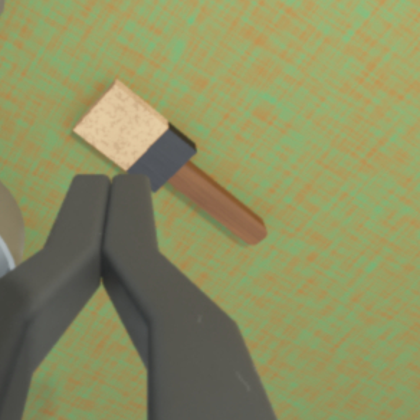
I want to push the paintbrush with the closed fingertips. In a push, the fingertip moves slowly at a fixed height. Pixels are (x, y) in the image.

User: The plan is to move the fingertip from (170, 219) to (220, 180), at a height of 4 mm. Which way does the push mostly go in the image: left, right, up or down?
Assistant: right

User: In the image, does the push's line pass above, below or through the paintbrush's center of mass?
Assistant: Below it

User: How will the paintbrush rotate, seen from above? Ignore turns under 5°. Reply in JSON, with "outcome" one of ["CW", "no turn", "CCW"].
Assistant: {"outcome": "CCW"}
